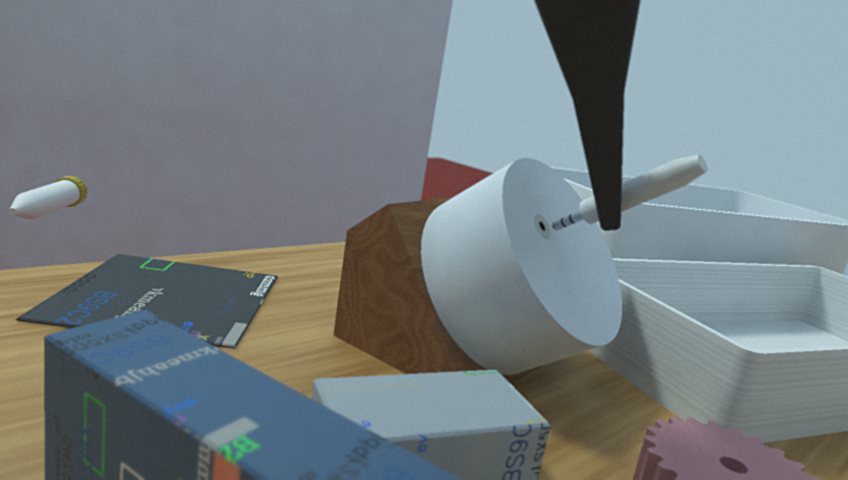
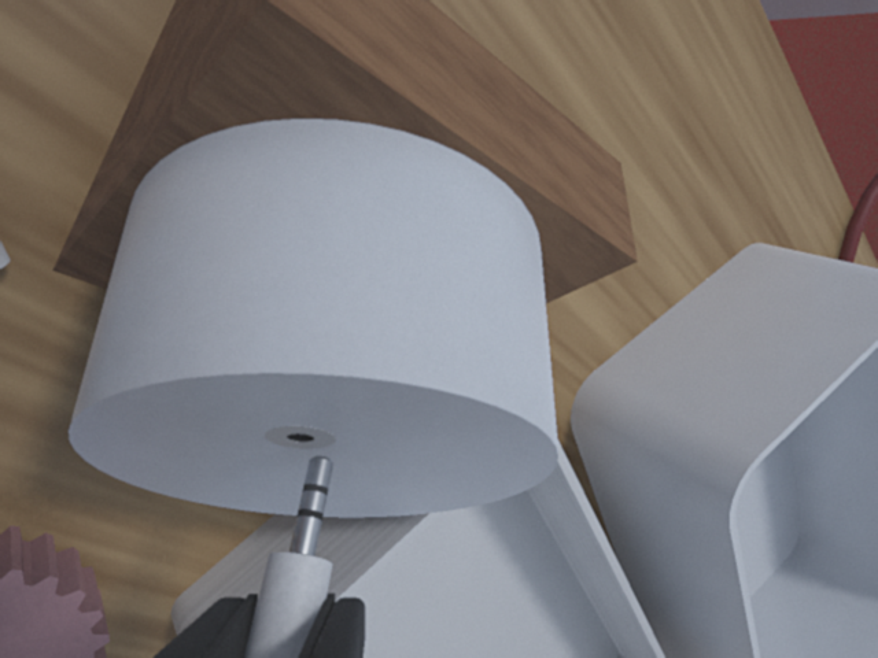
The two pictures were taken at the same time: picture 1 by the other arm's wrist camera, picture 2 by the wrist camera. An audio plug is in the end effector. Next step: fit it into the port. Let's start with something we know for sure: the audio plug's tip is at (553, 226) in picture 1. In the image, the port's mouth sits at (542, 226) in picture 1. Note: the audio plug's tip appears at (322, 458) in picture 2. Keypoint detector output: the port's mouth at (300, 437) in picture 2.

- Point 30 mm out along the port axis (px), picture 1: (619, 187)
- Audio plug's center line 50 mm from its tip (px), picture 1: (689, 168)
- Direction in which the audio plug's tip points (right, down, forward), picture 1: [-0.65, 0.33, 0.68]
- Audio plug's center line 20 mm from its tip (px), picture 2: (290, 608)
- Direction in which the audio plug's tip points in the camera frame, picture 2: [0.12, -0.86, 0.49]
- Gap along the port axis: 1.7 mm
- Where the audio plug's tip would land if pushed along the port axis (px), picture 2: (323, 447)
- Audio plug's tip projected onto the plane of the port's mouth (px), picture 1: (550, 228)
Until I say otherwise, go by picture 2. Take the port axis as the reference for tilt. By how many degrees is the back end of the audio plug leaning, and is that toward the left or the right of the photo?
7°, toward the left.
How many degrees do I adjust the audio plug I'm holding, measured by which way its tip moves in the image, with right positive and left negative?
-7°
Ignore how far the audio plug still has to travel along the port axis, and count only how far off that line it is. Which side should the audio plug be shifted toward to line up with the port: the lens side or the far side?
the lens side
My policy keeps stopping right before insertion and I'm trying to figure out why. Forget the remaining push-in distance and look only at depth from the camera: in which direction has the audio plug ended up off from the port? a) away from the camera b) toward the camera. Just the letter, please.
a
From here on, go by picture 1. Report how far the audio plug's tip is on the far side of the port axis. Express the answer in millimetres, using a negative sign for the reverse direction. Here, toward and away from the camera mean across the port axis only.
4.6
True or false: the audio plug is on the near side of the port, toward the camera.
False
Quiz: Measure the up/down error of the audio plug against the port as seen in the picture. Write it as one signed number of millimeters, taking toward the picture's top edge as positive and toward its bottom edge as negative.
-2.0 mm
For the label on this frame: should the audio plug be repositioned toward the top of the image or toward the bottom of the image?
Top
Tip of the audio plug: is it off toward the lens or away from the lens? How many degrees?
Away from the lens, 6°
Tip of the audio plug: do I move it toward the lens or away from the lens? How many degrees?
Toward the lens, 6°
